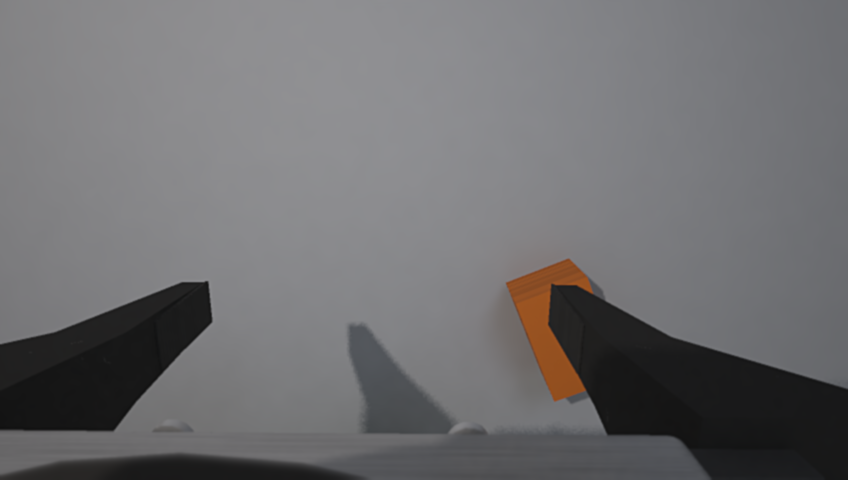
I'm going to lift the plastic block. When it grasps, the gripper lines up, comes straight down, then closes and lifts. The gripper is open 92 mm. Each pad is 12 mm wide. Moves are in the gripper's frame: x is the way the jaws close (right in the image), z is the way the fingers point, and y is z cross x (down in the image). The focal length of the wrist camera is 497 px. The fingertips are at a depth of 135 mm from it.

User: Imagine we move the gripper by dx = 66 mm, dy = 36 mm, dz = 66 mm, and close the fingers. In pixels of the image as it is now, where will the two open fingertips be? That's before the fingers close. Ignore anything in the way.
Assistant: (443, 325) and (663, 326)

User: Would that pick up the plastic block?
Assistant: Yes.
